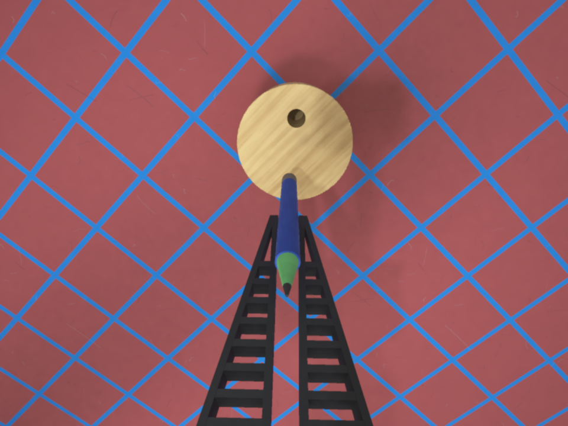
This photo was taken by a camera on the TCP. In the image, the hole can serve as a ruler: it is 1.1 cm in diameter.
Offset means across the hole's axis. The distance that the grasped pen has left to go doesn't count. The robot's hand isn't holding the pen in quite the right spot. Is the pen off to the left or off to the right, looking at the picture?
It's off to the left.
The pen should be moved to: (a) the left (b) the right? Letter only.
b
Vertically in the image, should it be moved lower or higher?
Higher
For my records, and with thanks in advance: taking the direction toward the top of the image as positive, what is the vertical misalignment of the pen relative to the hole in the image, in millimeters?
-28.2 mm
